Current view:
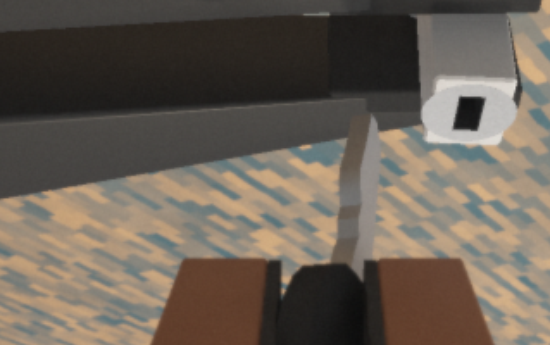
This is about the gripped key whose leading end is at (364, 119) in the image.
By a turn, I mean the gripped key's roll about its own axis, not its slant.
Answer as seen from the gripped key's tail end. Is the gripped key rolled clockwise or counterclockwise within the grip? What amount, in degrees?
counterclockwise, 21.0 degrees

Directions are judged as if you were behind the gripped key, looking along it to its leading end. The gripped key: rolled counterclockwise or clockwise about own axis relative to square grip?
counterclockwise

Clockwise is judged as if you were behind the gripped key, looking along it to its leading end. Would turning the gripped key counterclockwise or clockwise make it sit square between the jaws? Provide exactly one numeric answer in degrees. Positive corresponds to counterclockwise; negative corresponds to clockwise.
-21.0
